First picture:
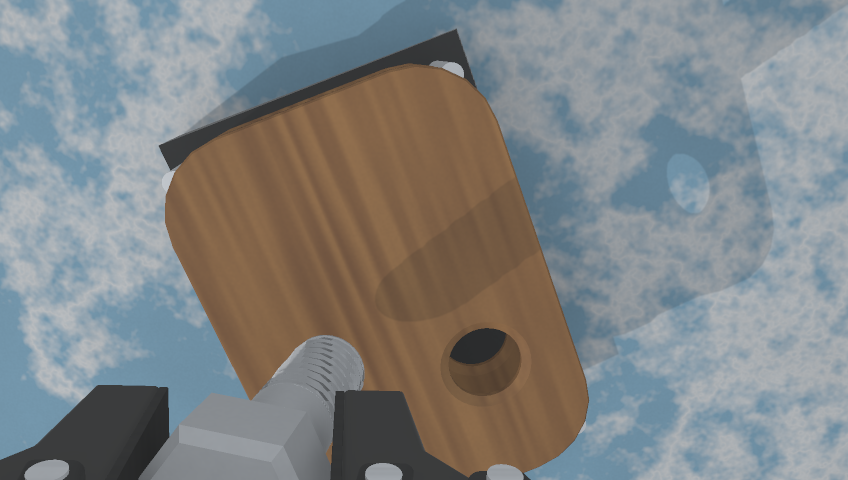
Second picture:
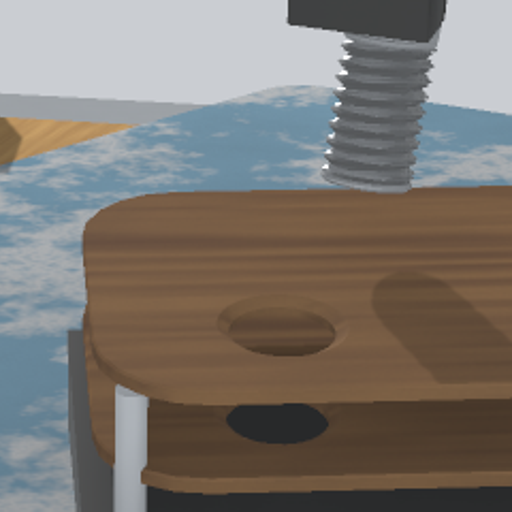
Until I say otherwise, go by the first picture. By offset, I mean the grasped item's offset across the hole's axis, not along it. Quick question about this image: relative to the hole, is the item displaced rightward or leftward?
It's displaced leftward.
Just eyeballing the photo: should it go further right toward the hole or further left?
It should go further right.
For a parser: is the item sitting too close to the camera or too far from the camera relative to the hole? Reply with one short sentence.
It is too close to the camera.
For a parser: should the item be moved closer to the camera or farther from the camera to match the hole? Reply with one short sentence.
It should be moved farther from the camera.
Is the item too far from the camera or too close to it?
Too close to the camera, by 10.7 mm.
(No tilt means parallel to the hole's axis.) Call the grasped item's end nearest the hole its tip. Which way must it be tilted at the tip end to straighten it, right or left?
left
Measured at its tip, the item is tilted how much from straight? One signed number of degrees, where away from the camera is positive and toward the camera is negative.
+4.9°
